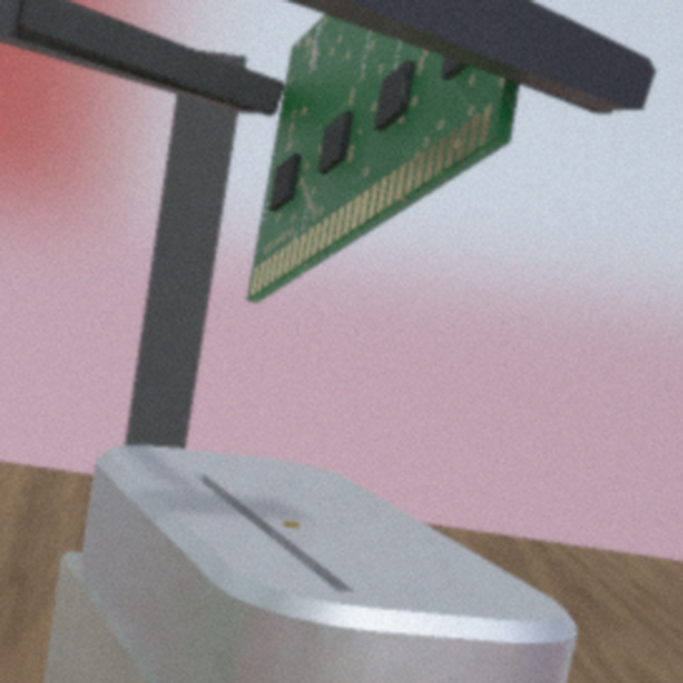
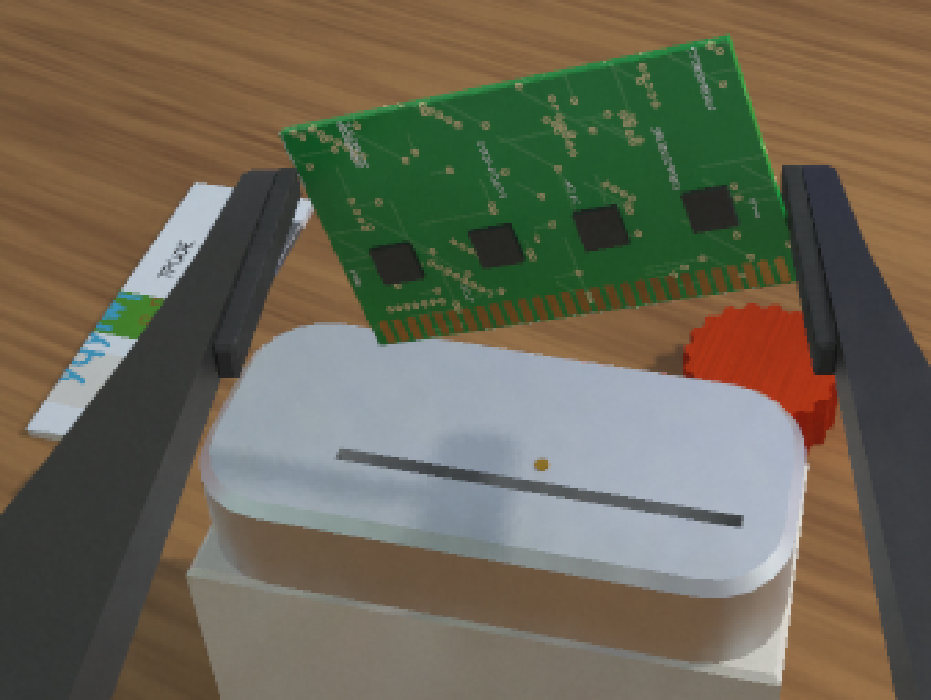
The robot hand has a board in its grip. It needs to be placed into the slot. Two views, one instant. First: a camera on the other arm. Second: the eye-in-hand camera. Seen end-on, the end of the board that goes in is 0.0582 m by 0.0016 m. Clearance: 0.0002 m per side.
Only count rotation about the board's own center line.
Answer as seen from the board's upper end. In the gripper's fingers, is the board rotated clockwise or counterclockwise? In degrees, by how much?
clockwise, 11.0 deg
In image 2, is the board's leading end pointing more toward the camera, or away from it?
away
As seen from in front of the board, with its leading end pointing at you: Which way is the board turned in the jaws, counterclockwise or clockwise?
counterclockwise
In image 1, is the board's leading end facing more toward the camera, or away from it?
toward
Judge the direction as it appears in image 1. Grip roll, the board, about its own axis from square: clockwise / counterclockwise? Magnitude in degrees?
counterclockwise, 11.0 deg
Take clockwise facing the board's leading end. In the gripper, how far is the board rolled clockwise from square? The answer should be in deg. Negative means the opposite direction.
-11.0
